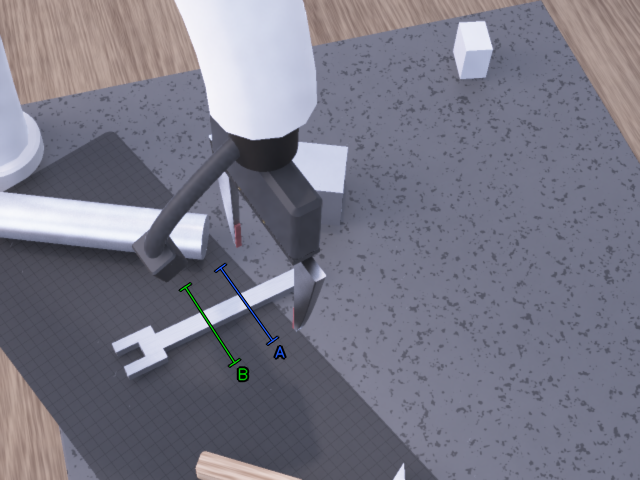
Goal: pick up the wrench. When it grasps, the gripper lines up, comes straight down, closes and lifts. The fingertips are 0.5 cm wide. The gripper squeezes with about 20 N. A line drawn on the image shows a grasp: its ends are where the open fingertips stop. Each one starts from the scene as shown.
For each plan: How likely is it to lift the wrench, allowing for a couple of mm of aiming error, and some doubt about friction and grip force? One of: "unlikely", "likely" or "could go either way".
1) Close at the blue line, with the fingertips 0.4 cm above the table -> likely
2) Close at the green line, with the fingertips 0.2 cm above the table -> likely
